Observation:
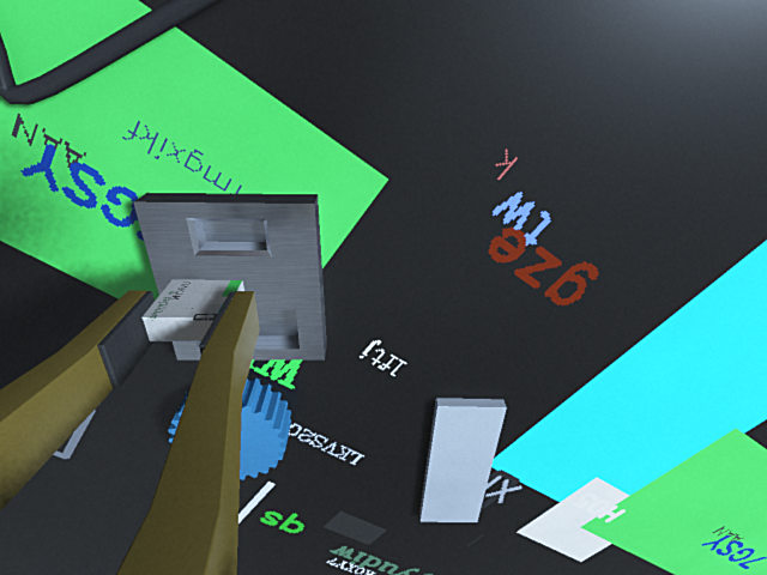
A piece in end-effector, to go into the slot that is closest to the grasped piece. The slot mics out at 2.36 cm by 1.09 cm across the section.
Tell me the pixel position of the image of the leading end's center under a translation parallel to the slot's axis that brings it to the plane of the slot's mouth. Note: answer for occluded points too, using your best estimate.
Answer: (235, 249)
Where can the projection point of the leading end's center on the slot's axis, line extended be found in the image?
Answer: (202, 277)
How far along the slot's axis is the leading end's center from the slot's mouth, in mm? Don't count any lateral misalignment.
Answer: 27.8 mm
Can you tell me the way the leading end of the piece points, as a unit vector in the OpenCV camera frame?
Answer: [-0.02, -0.50, 0.86]
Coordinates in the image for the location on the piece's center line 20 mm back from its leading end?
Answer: (185, 330)
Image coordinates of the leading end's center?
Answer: (210, 290)
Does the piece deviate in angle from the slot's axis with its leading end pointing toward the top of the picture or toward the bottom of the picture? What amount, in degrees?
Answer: 0°
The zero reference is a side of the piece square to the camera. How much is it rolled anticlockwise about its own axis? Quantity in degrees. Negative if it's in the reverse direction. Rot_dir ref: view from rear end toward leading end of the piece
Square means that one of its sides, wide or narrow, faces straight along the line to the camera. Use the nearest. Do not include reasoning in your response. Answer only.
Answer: 35
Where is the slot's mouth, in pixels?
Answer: (229, 237)
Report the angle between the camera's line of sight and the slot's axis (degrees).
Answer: 29°
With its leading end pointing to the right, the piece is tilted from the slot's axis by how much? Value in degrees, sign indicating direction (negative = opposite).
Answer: 0
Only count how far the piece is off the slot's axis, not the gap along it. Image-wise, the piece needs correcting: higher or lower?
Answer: Higher
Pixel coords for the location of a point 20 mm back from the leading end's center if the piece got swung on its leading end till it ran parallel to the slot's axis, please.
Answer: (184, 330)
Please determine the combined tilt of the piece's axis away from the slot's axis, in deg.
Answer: 0°
